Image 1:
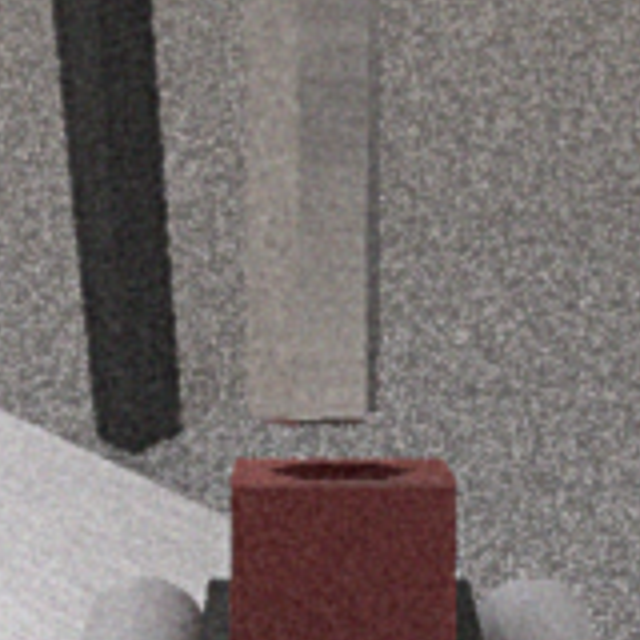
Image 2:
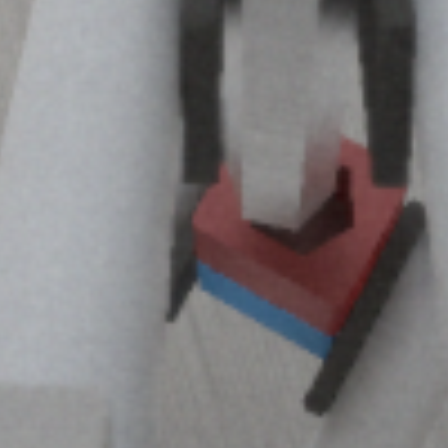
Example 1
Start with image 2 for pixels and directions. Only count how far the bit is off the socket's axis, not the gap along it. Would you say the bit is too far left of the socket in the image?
Yes

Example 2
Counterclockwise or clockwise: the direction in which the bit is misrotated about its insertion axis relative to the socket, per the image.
counterclockwise

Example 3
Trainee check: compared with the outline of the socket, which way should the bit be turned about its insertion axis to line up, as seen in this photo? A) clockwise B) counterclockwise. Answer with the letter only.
A
